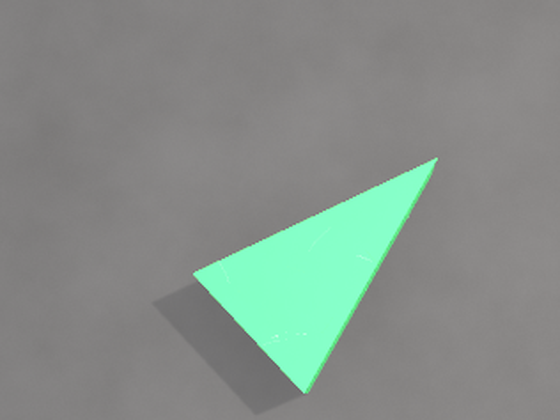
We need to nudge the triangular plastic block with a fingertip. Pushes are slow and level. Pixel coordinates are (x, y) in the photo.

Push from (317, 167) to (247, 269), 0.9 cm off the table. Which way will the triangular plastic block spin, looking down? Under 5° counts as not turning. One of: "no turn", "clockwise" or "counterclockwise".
counterclockwise
